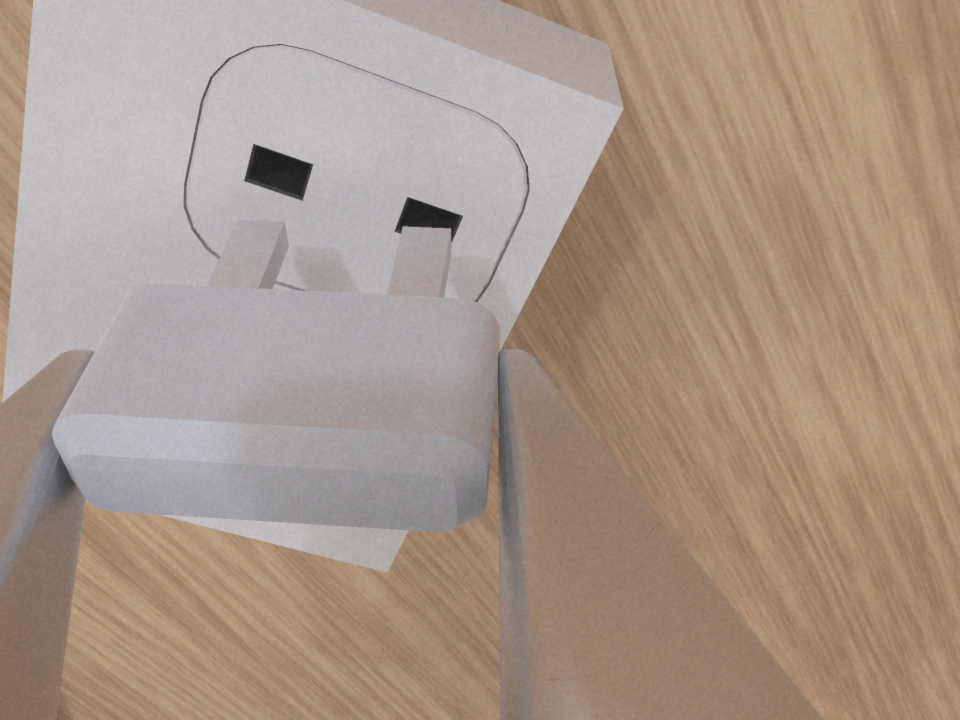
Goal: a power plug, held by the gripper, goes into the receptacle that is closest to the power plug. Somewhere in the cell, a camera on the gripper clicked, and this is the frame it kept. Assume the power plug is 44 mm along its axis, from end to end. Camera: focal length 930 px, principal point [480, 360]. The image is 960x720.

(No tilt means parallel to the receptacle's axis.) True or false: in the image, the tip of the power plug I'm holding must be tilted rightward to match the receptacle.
False

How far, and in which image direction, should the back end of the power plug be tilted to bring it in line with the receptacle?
2° to the right

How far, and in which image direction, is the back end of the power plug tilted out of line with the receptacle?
2° to the left

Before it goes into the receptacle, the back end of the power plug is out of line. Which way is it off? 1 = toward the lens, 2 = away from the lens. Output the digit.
2

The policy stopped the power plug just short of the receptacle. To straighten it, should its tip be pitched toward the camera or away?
Its tip should be pitched away from the camera.

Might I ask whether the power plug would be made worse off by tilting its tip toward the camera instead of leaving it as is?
Yes

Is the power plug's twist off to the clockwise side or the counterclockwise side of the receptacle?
counterclockwise
